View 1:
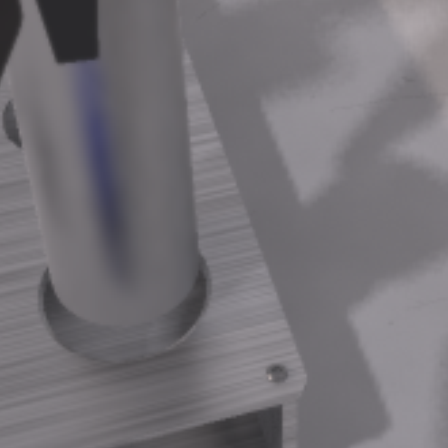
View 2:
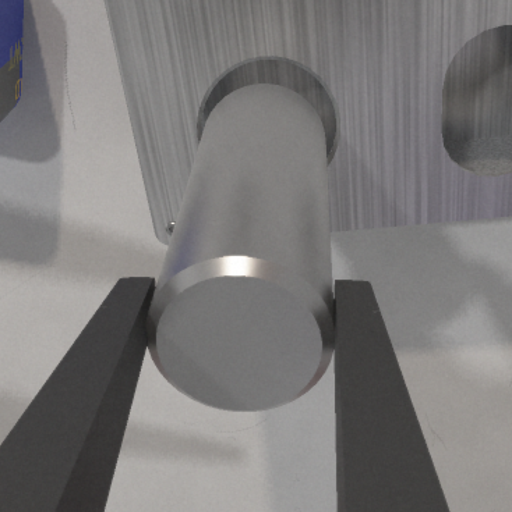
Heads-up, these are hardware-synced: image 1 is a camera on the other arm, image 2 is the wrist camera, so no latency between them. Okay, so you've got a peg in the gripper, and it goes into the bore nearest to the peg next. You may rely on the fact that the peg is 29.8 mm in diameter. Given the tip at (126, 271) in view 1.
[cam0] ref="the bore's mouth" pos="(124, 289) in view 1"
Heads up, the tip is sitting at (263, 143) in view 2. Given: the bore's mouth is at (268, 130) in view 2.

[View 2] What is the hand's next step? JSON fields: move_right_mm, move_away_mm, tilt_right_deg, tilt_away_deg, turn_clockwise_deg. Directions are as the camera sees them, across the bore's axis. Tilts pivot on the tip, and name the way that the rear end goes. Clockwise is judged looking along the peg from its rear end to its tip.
{"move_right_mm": 0.6, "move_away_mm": -0.9, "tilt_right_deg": 0, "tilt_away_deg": 0, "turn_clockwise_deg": 0}
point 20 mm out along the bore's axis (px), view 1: (115, 225)
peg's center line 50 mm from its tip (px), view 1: (99, 87)
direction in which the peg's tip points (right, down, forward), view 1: [0.02, 0.72, 0.69]
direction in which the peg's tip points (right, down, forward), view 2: [0.09, -0.60, 0.80]
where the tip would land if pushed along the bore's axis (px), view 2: (265, 133)
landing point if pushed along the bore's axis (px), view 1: (129, 291)
